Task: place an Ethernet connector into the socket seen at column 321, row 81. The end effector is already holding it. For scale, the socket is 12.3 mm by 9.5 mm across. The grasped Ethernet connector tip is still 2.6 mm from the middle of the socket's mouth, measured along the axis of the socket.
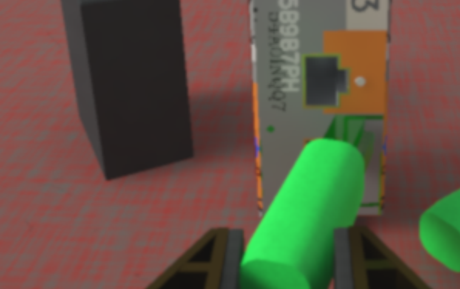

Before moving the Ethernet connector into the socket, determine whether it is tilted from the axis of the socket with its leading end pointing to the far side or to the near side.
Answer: Far side

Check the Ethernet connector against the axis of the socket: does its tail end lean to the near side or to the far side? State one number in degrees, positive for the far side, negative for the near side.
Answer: -3

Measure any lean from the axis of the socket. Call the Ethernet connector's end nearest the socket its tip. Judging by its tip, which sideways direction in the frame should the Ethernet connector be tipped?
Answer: Left

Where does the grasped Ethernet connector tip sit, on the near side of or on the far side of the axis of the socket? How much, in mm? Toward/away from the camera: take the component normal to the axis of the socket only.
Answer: Far side, 13.6 mm

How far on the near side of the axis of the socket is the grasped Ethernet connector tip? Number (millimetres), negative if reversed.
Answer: -13.6

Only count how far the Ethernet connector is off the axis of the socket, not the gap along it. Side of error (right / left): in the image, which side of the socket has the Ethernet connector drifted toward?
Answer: Right

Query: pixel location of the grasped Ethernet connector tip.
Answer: x=350, y=138

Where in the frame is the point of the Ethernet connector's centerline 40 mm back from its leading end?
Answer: x=297, y=250

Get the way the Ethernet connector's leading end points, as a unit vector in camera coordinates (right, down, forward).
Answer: [0.28, -0.34, 0.90]

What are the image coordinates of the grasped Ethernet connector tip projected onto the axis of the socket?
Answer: x=321, y=86

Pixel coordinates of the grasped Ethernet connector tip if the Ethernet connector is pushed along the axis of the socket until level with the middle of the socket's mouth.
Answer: x=349, y=132

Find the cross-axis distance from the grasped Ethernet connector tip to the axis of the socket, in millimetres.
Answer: 14.5 mm
